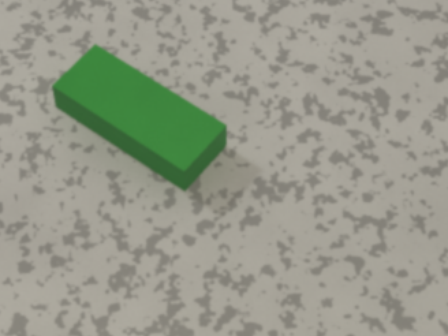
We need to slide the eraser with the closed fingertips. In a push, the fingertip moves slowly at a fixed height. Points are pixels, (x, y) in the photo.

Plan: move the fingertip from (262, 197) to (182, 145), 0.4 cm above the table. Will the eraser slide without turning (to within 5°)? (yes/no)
yes
